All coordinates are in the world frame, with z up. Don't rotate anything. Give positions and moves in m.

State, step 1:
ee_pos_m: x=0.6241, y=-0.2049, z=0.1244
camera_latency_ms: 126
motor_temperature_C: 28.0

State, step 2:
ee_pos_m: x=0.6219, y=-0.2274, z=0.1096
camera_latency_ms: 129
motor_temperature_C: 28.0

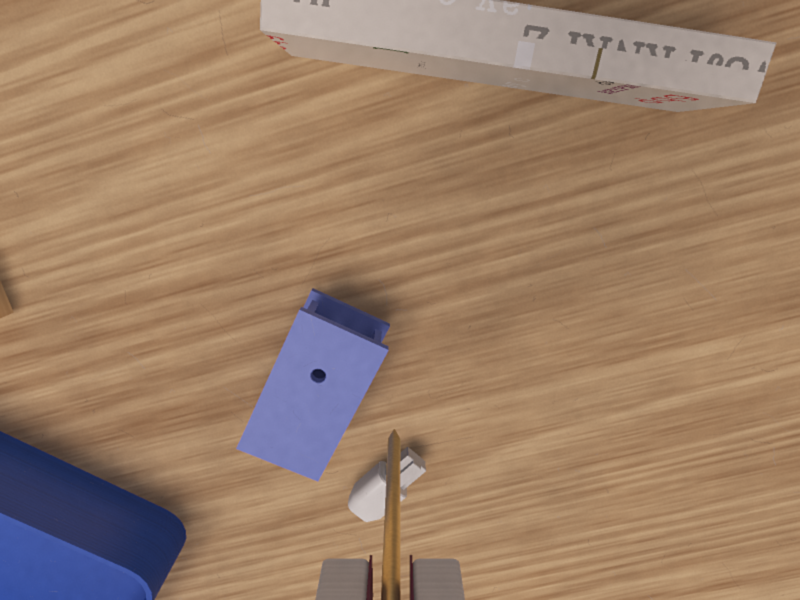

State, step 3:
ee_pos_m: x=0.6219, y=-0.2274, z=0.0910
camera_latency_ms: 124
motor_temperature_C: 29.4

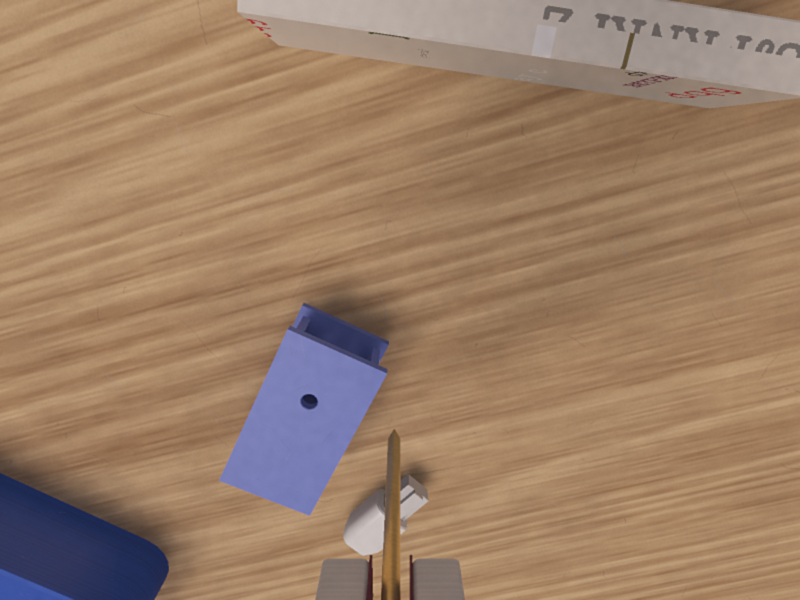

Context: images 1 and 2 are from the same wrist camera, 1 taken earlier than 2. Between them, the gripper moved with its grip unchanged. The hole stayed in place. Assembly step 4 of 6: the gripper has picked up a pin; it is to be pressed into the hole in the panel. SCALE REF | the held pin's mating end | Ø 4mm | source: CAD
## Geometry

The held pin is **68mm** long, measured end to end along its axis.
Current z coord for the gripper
0.0910 m
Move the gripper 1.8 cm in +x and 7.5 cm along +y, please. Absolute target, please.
x=0.6399, y=-0.1524, z=0.0910
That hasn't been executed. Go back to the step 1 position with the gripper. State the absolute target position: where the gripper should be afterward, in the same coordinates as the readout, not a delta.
x=0.6241, y=-0.2049, z=0.1244
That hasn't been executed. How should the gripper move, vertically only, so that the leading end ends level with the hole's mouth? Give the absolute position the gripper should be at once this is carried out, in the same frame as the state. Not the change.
x=0.6219, y=-0.2274, z=0.0839
